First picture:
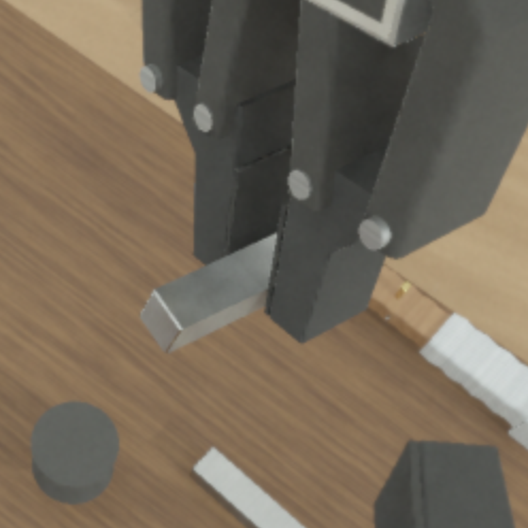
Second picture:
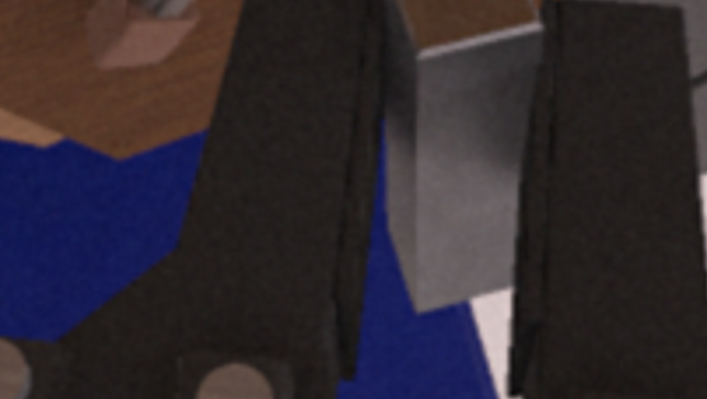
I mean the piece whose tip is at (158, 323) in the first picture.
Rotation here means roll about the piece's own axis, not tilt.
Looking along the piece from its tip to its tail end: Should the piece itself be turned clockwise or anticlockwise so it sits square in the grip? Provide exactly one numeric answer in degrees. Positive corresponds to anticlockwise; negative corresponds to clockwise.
22
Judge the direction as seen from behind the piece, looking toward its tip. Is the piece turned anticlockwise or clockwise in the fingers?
Anticlockwise
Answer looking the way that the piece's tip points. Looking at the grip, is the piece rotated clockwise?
No
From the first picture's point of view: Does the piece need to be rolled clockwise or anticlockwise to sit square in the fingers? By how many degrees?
22° anticlockwise
